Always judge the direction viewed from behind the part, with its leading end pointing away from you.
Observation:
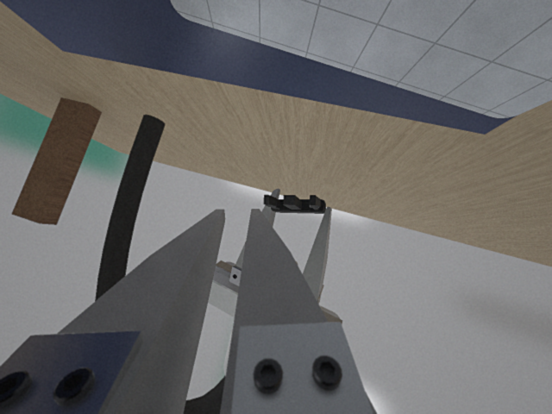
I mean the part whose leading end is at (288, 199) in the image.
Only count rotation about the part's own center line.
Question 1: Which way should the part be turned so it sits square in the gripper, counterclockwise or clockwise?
counterclockwise

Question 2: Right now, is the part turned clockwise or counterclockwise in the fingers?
clockwise
